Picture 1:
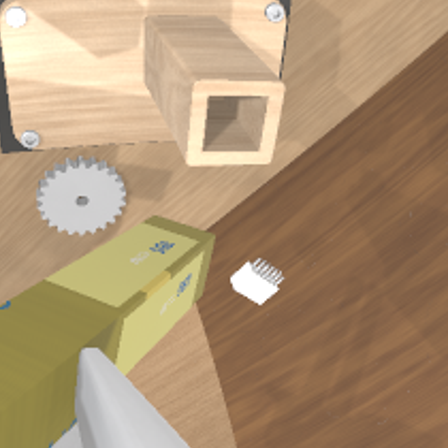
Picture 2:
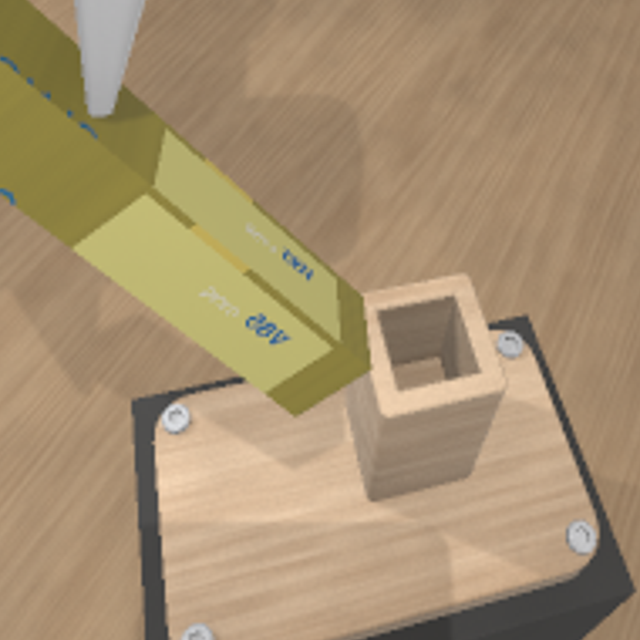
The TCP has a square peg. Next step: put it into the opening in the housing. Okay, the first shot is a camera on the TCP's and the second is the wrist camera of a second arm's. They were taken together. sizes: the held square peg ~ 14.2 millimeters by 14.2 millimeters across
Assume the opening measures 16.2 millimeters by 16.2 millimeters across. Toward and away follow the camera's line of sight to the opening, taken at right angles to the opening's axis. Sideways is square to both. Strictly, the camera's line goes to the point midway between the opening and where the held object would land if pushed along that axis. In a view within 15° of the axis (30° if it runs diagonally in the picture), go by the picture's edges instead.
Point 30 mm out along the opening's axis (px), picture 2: (447, 260)
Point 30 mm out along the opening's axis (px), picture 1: (282, 197)
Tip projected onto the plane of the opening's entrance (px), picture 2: (329, 435)
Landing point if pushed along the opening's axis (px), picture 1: (149, 171)
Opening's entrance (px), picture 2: (428, 340)
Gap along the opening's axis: 32 mm
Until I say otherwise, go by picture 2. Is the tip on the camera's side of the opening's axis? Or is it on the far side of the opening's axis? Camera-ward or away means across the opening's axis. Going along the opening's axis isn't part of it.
Camera's side
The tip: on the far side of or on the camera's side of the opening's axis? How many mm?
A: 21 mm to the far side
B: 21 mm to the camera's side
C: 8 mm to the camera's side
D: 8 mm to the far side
B
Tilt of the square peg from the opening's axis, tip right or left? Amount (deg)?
Right, 43 degrees
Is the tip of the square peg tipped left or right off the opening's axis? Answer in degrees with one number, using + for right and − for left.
43
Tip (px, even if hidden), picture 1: (180, 254)
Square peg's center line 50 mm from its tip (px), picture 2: (88, 156)
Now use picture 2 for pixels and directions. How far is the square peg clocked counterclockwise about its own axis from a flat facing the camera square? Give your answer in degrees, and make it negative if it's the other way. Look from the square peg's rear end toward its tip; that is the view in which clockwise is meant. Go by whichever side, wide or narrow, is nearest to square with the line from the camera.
-33
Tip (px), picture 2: (334, 357)
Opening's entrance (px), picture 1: (236, 125)
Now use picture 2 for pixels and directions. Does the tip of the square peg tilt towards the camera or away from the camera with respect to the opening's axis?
Towards
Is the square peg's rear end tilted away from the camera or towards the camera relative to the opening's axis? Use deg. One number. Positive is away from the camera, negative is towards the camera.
6
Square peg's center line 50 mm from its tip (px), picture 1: (57, 350)
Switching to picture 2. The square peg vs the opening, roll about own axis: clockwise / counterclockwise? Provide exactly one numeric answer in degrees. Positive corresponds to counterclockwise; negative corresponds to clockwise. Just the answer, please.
-3
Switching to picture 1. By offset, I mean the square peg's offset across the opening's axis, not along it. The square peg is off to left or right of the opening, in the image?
Left
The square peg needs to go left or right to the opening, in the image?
Right
